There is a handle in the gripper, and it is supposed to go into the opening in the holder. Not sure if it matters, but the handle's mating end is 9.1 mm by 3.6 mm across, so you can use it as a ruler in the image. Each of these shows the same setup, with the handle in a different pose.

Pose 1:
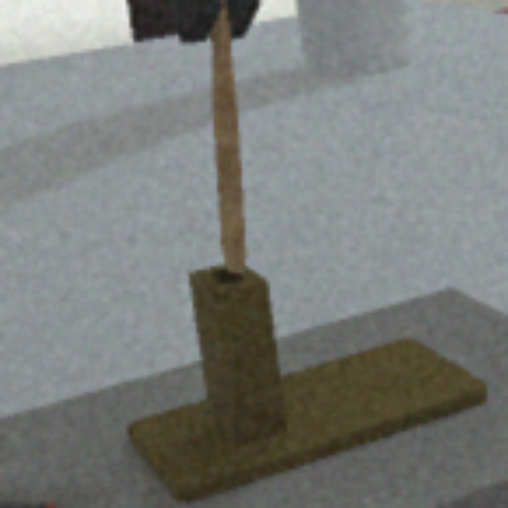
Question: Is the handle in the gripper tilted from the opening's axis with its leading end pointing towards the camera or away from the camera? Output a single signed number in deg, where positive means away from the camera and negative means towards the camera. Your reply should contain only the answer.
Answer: -1.7

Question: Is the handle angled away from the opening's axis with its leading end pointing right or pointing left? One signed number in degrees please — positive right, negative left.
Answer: -4.1

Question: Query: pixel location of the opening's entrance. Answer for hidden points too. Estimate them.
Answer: (227,276)

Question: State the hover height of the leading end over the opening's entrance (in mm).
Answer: 1.6 mm

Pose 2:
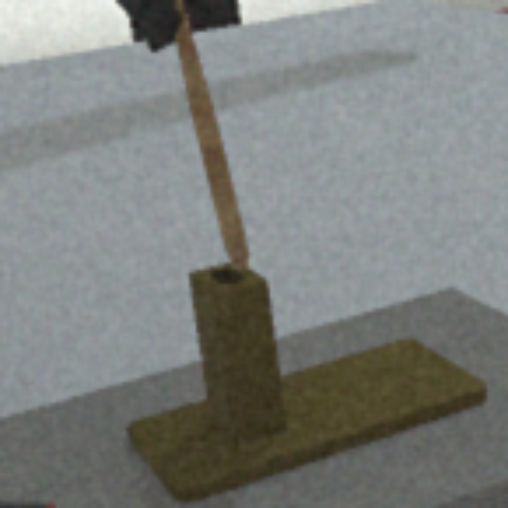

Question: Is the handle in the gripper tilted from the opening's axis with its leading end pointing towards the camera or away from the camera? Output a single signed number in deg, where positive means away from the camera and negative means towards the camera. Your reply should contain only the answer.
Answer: -5.7

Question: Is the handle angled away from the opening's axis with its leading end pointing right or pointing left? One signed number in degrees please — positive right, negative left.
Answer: +5.9

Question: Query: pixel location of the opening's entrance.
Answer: (227,276)

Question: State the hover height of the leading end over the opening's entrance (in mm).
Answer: 1.1 mm

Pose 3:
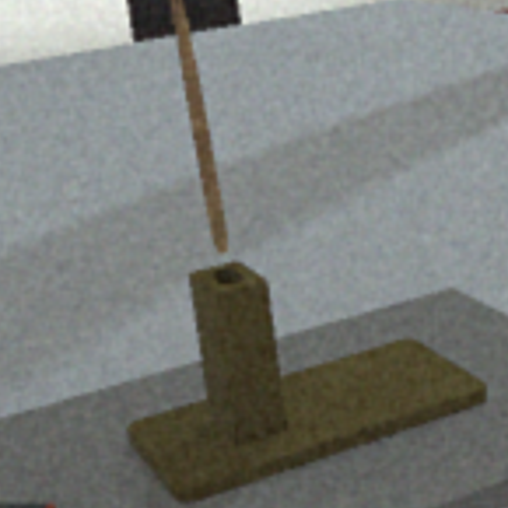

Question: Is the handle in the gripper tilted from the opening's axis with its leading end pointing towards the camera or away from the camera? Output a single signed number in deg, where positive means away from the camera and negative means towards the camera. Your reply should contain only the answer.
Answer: +7.9

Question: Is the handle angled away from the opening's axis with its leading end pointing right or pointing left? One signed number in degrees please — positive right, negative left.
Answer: +1.9

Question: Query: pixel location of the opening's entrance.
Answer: (227,276)

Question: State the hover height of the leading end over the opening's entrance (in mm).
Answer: 7.6 mm

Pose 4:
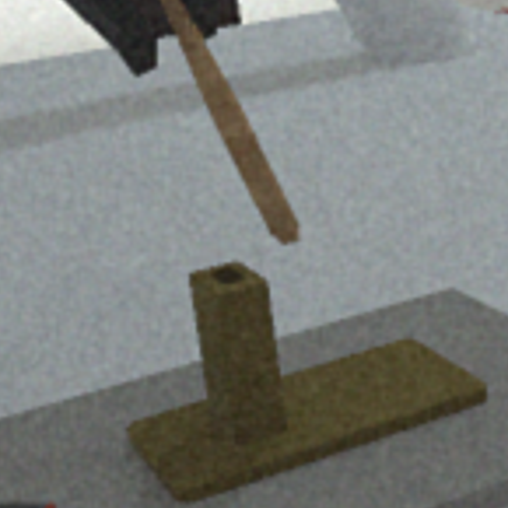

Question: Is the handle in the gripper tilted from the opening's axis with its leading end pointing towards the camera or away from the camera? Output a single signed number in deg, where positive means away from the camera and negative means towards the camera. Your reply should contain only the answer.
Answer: +1.9

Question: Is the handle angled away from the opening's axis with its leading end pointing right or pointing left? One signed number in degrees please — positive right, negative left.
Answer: +18.3

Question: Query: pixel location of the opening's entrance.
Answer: (227,276)

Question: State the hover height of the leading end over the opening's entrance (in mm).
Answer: 0.9 mm

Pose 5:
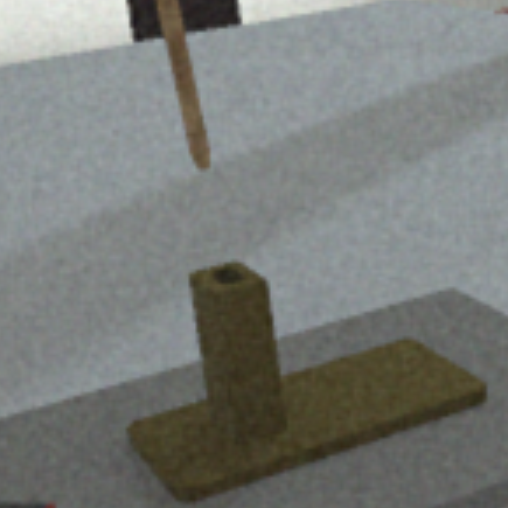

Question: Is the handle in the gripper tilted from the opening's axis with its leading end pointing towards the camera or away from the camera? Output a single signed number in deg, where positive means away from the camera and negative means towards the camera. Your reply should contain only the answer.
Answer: -8.5

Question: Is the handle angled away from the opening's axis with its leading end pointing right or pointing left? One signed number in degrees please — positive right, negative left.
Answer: +4.1

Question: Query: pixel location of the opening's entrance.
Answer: (227,276)

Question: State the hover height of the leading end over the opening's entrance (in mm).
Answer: 26.5 mm

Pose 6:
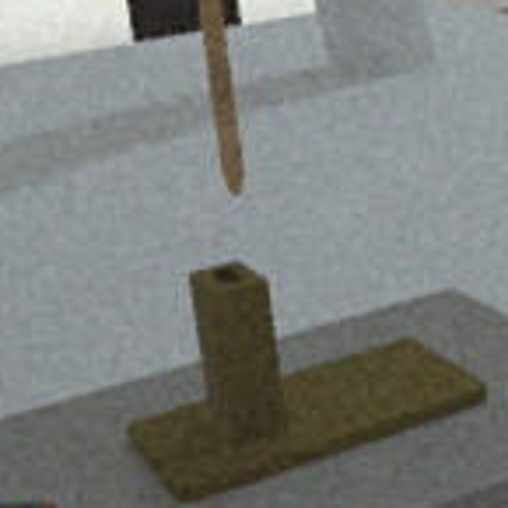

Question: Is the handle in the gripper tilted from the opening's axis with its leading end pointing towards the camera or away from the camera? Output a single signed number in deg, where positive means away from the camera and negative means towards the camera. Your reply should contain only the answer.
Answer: 0.0

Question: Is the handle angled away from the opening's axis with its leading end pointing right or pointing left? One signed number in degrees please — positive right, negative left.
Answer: 0.0

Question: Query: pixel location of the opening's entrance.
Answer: (227,276)

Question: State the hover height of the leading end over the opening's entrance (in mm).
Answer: 22.9 mm

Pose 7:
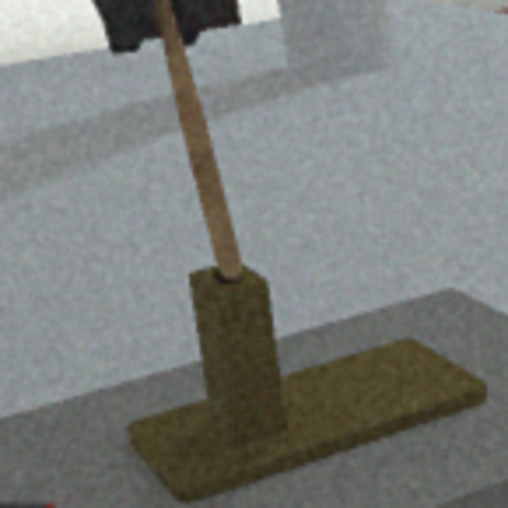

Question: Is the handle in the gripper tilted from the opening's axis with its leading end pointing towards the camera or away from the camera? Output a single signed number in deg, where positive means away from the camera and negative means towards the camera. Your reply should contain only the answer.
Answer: -5.5

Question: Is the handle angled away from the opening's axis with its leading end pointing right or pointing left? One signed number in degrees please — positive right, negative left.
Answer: +6.1

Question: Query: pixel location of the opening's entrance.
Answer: (227,276)

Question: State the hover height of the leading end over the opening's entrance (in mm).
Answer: 0.9 mm
